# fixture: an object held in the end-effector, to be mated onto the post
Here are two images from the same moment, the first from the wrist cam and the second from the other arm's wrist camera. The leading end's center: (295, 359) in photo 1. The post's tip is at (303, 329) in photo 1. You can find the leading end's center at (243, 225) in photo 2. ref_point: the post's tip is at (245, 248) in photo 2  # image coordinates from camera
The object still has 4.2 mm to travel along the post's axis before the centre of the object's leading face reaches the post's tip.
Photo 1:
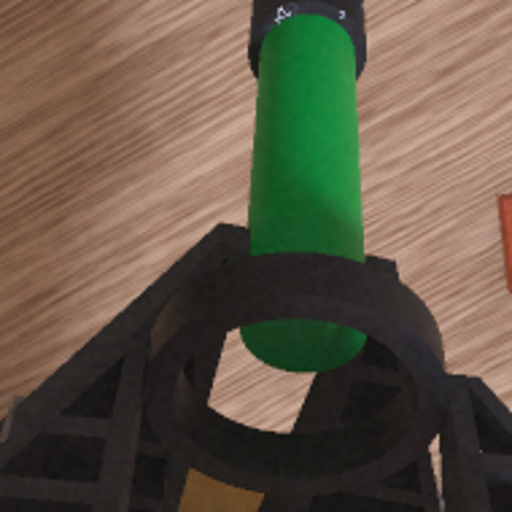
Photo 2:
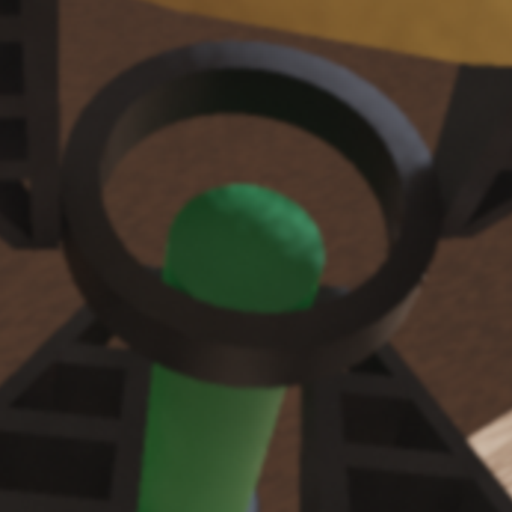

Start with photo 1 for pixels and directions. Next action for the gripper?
It's lined up and straight, so push it straight on.
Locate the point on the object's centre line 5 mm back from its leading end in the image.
(295, 393)
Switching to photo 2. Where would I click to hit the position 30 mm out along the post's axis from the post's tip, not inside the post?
(297, 8)
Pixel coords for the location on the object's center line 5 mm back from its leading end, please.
(251, 191)
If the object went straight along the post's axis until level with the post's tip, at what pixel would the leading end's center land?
(238, 252)
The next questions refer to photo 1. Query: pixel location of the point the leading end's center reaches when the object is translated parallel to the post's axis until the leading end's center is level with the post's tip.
(296, 332)
